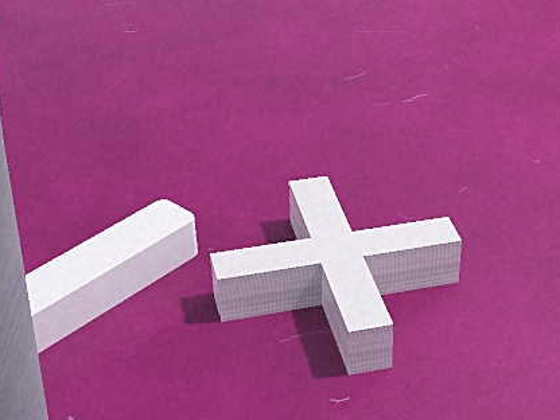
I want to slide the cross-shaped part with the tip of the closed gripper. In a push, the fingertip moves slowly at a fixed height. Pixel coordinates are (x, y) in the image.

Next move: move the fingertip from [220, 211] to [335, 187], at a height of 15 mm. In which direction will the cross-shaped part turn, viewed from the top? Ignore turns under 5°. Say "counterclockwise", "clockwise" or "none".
clockwise
